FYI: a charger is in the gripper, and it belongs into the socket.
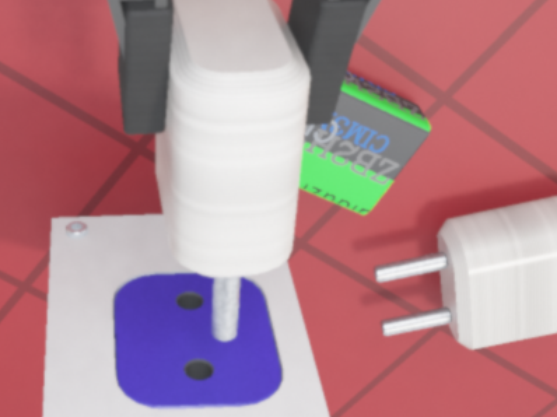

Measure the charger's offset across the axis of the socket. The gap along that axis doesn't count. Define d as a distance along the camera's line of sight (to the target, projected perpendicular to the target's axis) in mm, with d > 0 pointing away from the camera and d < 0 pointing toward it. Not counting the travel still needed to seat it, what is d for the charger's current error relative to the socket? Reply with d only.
-1.2
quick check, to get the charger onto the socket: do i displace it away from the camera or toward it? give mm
away from the camera, 1.2 mm
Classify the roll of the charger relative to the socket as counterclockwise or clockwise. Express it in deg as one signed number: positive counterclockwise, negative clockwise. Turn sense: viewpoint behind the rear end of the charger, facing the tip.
2
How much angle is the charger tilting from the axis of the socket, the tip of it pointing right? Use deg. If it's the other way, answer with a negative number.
0
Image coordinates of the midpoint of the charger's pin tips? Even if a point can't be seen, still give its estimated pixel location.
(215, 297)
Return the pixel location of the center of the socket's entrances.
(194, 333)
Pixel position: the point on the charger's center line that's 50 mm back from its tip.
(228, 49)
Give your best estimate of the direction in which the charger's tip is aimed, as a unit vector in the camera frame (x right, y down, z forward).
[0.01, 0.81, 0.59]
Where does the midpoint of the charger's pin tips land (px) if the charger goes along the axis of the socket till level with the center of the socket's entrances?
(213, 339)
